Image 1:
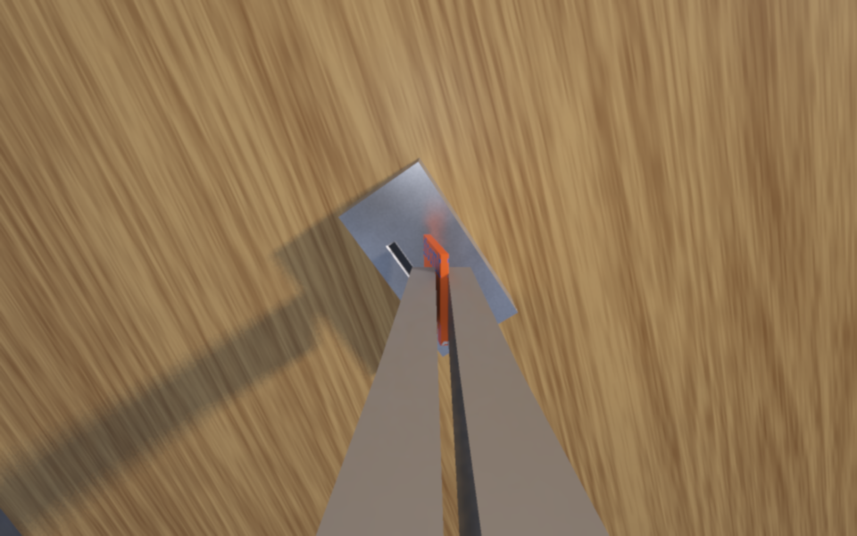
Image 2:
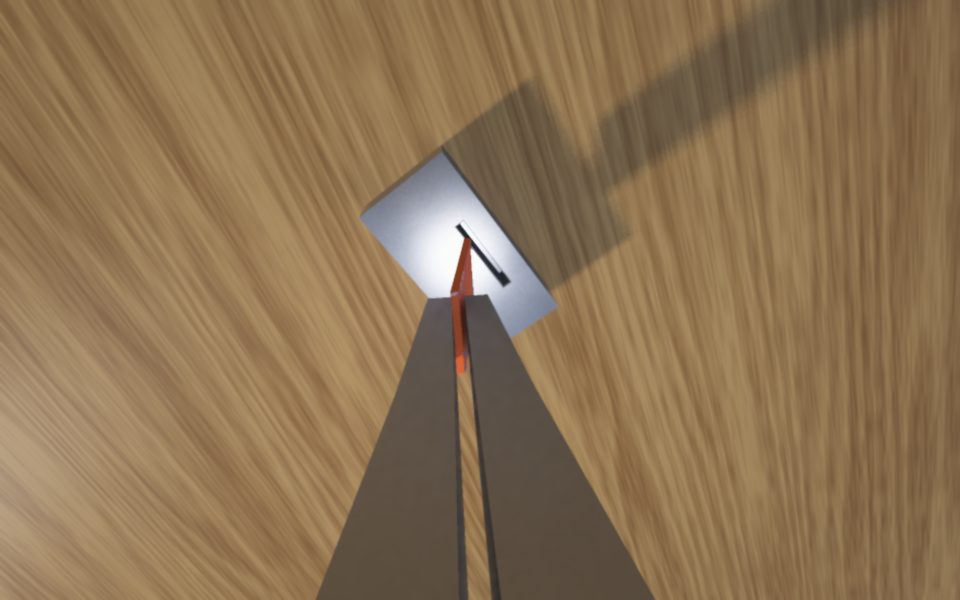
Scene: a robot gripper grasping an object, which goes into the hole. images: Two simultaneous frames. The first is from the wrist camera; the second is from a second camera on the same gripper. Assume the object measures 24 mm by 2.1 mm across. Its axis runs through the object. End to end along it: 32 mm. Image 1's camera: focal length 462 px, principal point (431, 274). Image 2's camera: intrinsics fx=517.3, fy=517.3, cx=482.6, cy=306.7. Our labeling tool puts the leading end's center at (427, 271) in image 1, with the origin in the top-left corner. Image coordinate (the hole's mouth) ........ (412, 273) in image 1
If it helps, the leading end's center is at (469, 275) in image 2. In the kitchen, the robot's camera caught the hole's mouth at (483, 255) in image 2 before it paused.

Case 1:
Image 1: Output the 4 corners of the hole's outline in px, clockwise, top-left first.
(387, 246), (394, 242), (436, 299), (429, 304)

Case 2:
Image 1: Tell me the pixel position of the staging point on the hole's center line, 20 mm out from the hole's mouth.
(409, 295)

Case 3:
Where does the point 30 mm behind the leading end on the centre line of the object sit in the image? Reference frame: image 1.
(443, 298)

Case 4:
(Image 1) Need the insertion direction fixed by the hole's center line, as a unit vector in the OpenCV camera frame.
[0.00, -0.33, 0.94]

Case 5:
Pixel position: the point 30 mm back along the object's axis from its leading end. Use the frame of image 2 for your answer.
(458, 330)

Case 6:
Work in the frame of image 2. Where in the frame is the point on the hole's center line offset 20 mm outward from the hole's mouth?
(489, 278)

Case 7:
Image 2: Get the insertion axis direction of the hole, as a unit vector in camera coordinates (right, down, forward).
[-0.07, -0.41, 0.91]

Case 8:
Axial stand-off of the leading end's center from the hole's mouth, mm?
8.0 mm

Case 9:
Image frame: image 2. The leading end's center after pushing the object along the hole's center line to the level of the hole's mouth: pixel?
(468, 266)

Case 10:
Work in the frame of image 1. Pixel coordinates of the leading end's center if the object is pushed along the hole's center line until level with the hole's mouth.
(427, 264)

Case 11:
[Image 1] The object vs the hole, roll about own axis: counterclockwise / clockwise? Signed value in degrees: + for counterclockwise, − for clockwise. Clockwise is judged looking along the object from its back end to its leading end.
-34

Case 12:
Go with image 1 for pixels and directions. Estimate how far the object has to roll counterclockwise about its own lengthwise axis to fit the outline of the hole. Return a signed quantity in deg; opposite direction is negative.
+34

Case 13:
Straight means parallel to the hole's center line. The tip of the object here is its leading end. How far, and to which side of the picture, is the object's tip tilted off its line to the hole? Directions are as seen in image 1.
8° to the left

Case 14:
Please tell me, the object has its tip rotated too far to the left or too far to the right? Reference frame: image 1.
Too far to the left.

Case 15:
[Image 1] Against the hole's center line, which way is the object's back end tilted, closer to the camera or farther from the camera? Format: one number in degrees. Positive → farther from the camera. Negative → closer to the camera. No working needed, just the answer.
-6

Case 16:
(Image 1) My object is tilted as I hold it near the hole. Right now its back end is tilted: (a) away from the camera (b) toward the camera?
b

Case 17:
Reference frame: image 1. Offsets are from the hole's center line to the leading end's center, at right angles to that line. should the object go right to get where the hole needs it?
no

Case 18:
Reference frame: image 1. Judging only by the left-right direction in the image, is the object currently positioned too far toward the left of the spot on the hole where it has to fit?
No

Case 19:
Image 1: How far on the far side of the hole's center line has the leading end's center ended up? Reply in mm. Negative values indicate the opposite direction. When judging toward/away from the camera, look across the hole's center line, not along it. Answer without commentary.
-3.8

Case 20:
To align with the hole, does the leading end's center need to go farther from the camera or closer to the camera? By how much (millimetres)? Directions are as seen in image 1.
Farther, 3.8 mm

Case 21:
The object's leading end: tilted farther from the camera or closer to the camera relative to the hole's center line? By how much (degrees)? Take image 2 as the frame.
Closer, 4°

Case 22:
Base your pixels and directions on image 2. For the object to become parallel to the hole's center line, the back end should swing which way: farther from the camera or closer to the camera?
Closer
